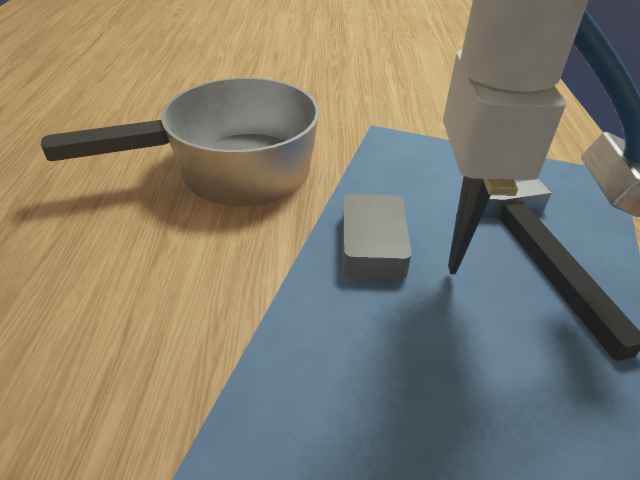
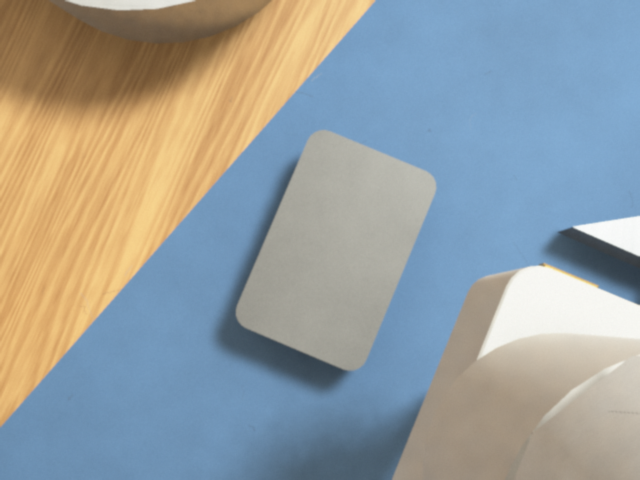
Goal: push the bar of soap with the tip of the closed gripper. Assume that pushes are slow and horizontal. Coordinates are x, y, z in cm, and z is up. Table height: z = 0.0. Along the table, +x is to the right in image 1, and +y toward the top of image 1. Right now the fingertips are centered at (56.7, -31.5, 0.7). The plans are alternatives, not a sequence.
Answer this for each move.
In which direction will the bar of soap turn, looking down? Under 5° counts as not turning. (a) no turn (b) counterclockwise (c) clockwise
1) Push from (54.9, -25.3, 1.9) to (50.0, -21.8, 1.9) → b
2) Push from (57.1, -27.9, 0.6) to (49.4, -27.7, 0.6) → a
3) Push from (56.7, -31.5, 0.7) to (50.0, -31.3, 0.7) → c
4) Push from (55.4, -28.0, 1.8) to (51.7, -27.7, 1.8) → a
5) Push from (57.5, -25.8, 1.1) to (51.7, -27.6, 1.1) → a
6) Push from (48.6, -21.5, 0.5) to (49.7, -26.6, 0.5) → b
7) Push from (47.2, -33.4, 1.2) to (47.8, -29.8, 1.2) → a
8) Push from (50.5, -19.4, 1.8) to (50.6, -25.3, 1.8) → a
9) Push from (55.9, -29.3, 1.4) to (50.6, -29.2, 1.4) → c
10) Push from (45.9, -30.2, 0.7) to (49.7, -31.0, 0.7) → b
